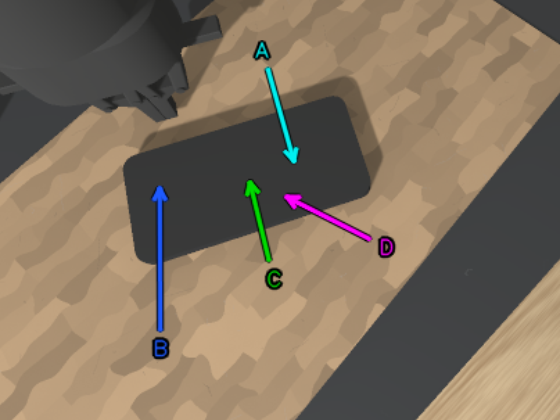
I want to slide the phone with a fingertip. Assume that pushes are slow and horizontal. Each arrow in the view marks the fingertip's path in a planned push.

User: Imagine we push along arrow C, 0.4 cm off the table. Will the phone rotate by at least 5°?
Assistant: No

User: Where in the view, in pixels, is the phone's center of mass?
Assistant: (247, 176)

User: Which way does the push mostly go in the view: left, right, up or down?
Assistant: up
